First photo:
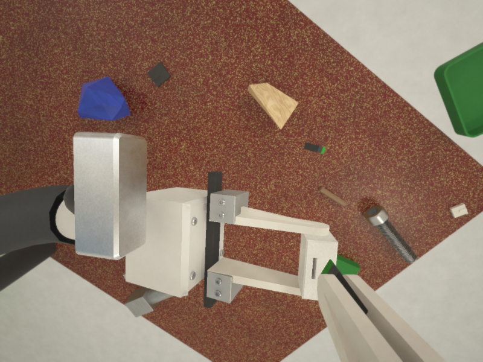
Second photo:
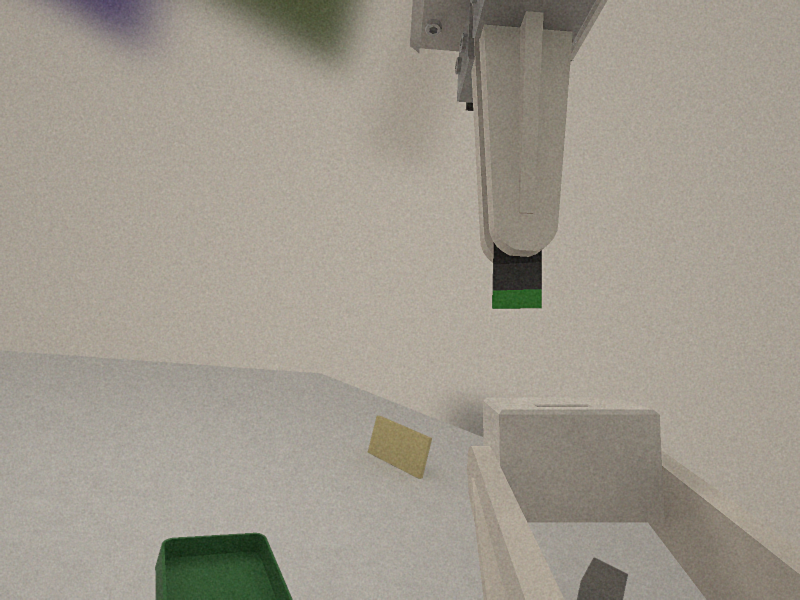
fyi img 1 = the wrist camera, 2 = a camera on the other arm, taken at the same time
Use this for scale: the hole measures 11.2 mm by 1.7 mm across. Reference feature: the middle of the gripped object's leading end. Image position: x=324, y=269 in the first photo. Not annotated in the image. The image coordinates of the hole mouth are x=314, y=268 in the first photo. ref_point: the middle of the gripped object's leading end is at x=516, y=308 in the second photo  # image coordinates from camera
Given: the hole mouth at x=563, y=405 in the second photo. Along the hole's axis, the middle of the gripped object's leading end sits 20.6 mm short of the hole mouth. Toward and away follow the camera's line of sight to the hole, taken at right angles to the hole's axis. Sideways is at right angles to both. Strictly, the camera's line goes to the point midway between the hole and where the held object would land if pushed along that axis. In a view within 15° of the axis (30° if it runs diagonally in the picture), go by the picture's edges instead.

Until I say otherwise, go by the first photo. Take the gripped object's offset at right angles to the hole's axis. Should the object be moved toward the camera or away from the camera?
away from the camera
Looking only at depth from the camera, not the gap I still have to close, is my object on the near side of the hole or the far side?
It's on the near side.
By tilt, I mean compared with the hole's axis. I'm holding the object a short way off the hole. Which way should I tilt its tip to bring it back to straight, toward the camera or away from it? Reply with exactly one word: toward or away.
away
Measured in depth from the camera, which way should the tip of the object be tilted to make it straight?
Away from the camera
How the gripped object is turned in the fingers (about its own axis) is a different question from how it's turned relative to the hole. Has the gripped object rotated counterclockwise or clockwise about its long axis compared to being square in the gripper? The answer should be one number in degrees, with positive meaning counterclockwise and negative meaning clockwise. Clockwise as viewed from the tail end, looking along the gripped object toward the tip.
-26
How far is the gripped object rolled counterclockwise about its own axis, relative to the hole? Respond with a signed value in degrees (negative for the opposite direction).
-25
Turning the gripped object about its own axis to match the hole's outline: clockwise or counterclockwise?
counterclockwise
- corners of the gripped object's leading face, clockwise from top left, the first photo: x=329, y=258, x=331, y=259, x=319, y=279, x=317, y=278
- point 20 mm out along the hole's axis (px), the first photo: x=321, y=289
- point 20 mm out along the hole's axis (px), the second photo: x=560, y=311
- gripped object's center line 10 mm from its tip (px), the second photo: x=516, y=263
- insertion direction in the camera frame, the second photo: [0.00, 1.00, -0.07]
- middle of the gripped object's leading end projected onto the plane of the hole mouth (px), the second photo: x=518, y=405
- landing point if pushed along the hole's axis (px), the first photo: x=315, y=251
